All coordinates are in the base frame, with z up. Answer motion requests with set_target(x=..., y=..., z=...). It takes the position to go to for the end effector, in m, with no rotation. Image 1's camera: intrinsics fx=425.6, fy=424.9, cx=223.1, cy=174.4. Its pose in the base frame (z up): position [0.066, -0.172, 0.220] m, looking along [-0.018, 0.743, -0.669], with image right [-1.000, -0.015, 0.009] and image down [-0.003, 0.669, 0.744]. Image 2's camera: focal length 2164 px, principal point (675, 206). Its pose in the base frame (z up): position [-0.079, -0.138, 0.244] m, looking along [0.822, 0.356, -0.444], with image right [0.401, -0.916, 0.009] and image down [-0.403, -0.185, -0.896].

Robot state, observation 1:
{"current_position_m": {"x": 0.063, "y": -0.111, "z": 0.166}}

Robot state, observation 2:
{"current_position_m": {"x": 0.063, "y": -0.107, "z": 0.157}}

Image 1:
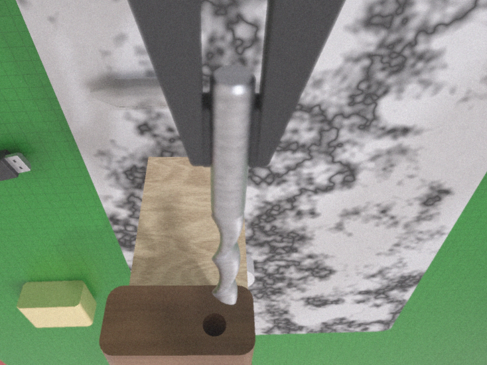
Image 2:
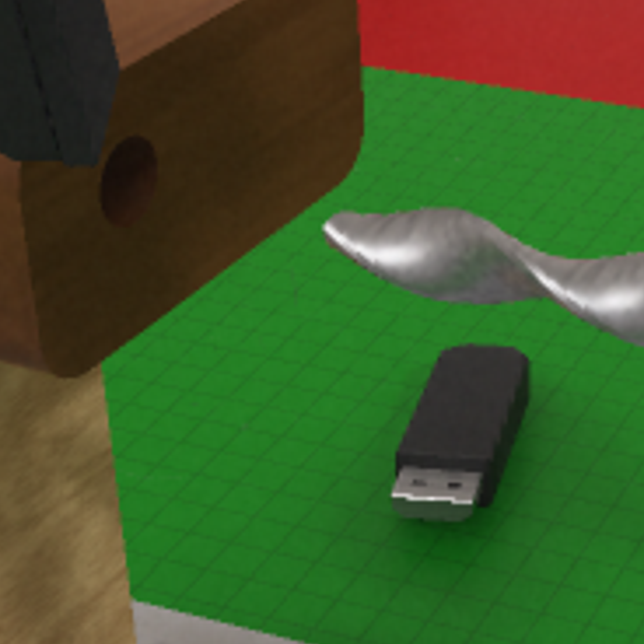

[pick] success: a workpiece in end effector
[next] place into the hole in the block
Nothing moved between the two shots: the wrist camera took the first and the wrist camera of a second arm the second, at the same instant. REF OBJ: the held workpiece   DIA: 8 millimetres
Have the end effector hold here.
set_target(x=0.063, y=-0.107, z=0.157)

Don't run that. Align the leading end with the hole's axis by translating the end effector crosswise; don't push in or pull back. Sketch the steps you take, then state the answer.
Now at {"x": 0.063, "y": -0.107, "z": 0.157}
Move by {"x": 0.003, "y": 0.000, "z": -0.002}
x: 0.063 + 0.003 = 0.066
y: -0.107 + 0.000 = -0.107
z: 0.157 - 0.002 = 0.155
Answer: set_target(x=0.066, y=-0.107, z=0.155)

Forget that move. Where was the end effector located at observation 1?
{"x": 0.063, "y": -0.111, "z": 0.166}
